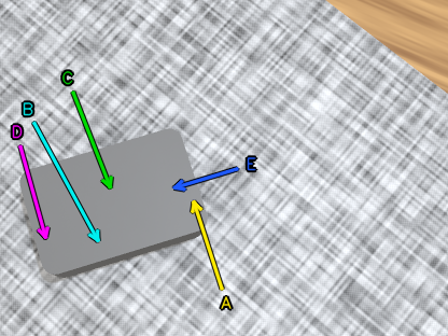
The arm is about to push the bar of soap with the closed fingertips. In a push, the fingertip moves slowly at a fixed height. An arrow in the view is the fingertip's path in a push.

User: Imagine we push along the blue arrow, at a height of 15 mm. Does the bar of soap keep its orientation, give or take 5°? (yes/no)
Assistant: yes
